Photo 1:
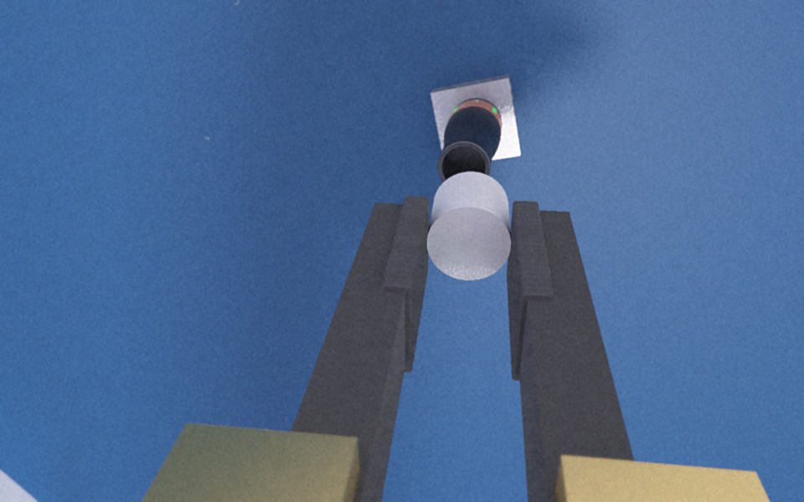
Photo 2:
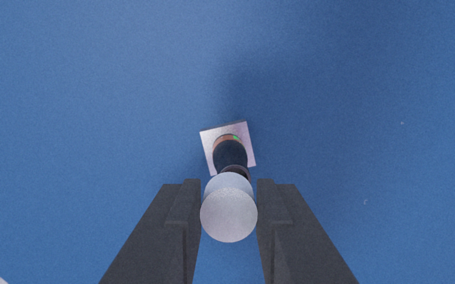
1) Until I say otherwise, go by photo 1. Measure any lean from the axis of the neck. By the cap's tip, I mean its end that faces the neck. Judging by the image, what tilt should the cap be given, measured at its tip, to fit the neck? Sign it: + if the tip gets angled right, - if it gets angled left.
3.8°

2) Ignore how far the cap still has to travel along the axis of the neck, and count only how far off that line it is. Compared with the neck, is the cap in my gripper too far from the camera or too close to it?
It's too far from the camera.

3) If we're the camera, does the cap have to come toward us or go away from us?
toward us

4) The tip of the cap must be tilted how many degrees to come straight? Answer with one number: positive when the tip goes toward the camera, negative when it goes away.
-4.3°

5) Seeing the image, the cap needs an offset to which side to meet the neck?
The left

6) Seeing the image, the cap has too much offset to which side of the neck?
The right
